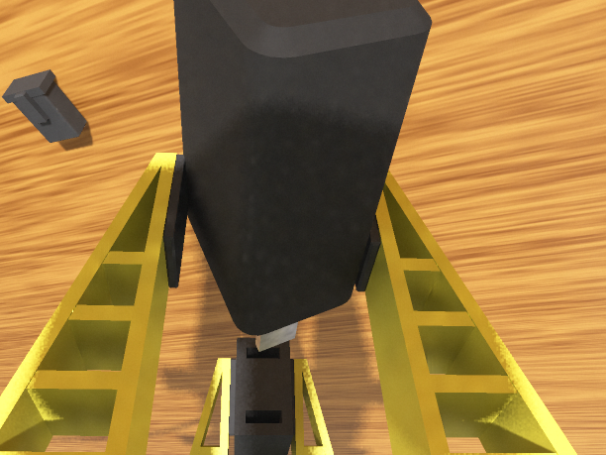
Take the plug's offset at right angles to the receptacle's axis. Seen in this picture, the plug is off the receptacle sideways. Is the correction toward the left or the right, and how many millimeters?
Toward the right, 2.0 mm
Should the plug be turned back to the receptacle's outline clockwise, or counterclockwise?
clockwise
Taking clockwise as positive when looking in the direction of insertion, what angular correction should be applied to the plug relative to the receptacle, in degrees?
23°
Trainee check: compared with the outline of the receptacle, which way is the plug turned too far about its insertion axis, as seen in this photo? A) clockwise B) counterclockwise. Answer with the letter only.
B
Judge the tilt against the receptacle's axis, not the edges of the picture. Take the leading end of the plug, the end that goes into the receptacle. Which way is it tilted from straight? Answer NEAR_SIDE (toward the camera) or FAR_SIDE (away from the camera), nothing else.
NEAR_SIDE
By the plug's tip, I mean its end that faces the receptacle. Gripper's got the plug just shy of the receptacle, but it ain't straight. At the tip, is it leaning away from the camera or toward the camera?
Toward
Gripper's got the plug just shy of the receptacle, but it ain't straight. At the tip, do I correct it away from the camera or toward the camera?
Away
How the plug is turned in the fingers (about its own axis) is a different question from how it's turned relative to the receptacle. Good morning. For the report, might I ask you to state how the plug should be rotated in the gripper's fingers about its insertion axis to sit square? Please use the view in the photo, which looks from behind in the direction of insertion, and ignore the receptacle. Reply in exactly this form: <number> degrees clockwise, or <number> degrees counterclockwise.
23 degrees clockwise
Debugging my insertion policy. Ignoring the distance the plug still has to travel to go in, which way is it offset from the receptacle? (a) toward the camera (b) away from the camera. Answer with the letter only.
b
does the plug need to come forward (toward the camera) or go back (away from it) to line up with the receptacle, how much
forward, 2.4 mm
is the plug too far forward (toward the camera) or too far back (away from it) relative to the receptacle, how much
too far back, 2.4 mm
